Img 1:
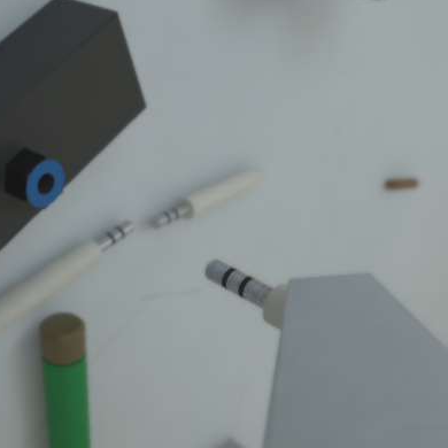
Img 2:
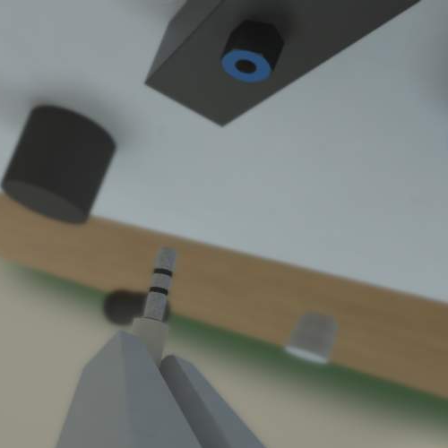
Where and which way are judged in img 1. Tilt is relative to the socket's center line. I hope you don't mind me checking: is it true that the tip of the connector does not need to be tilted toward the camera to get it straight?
No
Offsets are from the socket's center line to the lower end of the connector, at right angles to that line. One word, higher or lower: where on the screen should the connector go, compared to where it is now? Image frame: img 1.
higher
